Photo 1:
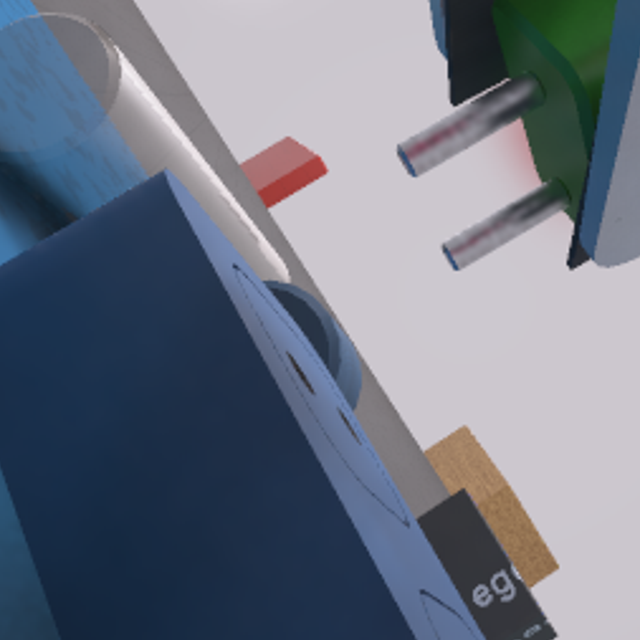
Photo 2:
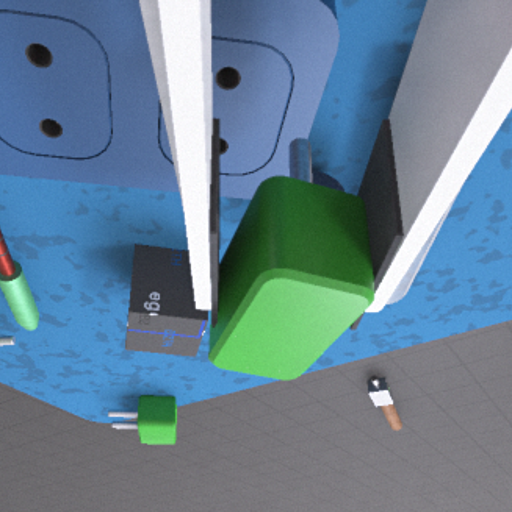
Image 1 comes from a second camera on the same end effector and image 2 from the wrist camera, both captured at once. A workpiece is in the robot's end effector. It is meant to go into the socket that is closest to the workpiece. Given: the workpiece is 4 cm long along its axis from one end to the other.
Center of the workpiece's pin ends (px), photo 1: (426, 214)
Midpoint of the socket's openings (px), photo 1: (326, 401)
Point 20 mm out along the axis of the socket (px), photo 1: (471, 310)
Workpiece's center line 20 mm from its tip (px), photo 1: (565, 133)
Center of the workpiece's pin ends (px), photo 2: (281, 178)
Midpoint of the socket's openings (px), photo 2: (222, 114)
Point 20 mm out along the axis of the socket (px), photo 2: (221, 176)
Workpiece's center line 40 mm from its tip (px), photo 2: (283, 335)
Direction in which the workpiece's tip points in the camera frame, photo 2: [0.05, -0.89, 0.46]
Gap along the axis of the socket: 21.9 mm
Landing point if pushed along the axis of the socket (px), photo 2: (277, 109)
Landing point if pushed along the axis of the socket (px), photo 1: (271, 309)
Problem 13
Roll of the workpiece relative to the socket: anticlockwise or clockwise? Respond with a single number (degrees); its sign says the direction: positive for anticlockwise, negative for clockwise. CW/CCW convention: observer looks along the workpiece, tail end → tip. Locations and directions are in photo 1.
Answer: -10
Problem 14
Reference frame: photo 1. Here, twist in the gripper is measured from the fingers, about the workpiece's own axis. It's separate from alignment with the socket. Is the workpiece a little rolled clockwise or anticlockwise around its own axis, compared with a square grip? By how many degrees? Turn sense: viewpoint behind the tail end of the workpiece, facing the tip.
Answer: Clockwise, 17°
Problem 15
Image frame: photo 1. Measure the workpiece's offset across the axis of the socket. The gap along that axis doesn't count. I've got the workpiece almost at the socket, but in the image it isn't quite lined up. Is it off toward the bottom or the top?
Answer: top
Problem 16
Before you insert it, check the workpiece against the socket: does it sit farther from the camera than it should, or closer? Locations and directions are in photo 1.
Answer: Farther
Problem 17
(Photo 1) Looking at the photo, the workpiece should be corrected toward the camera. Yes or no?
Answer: Yes
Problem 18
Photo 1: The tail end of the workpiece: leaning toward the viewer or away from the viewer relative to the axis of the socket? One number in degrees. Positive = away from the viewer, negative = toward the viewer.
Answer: -2
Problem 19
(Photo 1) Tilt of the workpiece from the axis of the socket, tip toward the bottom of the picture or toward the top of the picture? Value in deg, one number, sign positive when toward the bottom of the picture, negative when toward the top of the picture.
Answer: -1
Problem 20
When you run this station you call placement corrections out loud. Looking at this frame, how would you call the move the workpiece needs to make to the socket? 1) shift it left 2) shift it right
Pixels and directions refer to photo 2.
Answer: 1
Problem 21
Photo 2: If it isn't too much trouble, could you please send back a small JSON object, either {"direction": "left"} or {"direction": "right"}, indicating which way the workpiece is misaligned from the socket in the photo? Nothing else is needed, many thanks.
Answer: {"direction": "right"}
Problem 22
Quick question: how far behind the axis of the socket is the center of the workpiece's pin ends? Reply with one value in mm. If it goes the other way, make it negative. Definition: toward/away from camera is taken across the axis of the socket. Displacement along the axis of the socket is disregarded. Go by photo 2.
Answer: -0.5
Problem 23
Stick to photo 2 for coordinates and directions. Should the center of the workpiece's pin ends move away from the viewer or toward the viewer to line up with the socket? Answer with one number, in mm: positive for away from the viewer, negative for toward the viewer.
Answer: 0.5
